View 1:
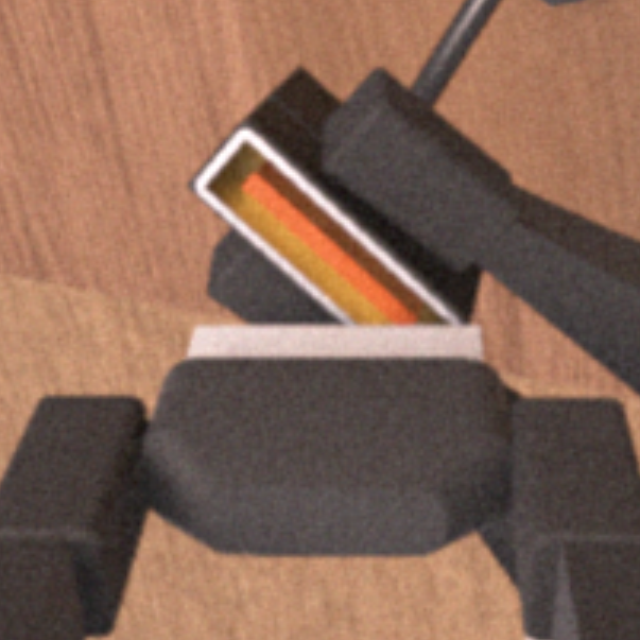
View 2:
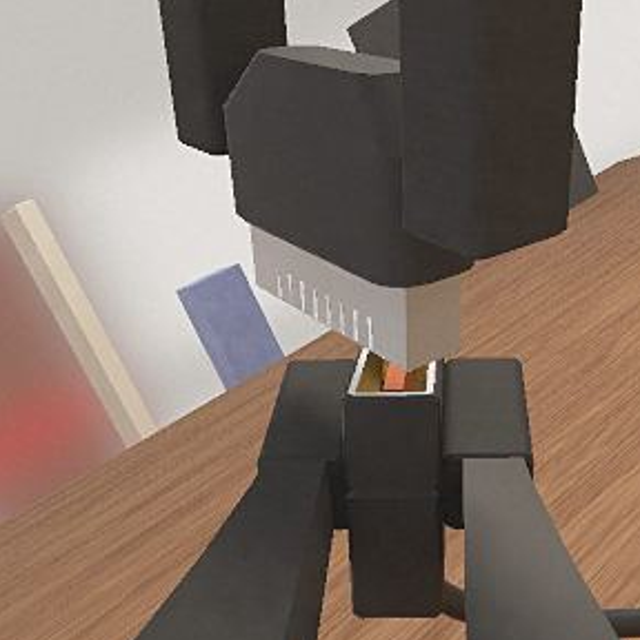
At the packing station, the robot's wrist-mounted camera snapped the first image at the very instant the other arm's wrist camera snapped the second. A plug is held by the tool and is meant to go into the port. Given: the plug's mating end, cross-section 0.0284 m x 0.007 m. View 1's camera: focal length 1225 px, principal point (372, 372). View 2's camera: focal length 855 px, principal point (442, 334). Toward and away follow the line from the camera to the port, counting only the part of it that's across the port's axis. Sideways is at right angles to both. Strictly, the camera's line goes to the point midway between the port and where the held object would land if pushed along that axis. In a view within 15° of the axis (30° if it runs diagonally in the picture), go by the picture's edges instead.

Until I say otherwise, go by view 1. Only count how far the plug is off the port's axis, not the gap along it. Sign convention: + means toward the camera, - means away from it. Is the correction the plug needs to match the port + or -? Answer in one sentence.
The correction is +.

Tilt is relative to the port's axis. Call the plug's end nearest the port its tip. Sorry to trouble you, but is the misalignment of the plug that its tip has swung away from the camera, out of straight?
No

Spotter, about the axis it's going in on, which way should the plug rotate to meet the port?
Clockwise

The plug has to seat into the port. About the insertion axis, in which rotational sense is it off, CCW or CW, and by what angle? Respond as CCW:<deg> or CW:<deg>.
CCW:41.8

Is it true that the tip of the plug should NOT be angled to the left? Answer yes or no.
yes

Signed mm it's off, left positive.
-5.3 mm

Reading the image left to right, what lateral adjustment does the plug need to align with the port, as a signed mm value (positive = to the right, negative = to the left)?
-5.3 mm
